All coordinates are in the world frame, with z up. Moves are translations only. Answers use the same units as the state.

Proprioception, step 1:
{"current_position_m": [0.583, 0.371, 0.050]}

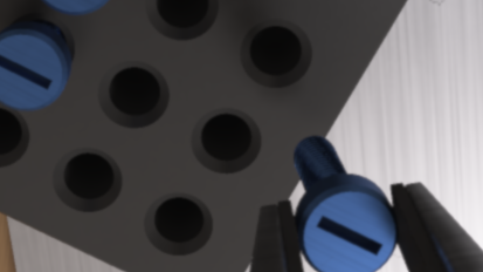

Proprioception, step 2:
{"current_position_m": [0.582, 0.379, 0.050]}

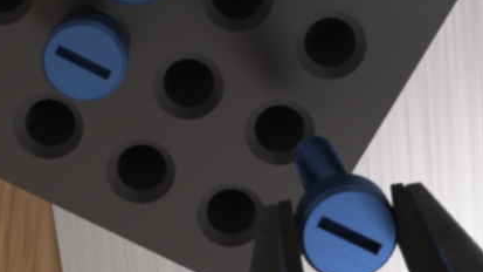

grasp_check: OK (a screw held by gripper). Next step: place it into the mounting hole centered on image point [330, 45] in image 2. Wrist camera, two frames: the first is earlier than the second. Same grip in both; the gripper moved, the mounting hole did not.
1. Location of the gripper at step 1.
[0.583, 0.371, 0.050]
